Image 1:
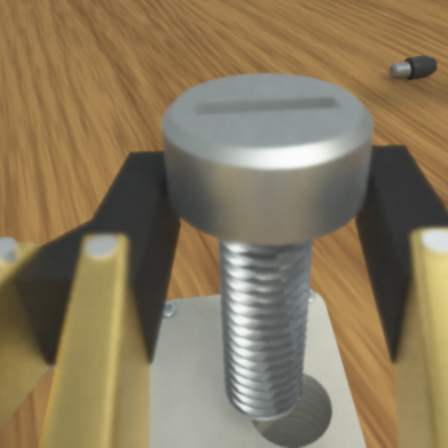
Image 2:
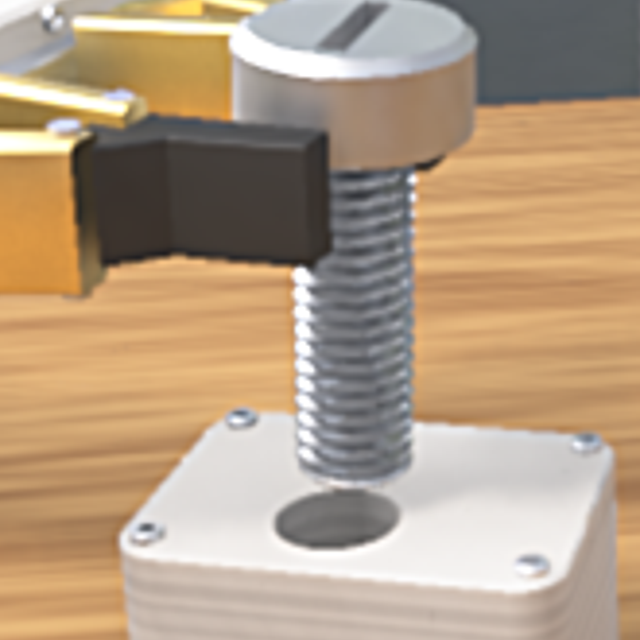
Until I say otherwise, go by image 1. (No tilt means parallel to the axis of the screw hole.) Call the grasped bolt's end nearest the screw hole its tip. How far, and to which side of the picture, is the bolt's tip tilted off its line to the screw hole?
2° to the left

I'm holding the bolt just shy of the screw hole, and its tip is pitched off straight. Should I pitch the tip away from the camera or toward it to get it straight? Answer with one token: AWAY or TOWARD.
AWAY

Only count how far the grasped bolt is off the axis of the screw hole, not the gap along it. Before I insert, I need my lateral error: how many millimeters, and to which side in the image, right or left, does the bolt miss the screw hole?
6.8 mm, left

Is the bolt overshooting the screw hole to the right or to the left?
left
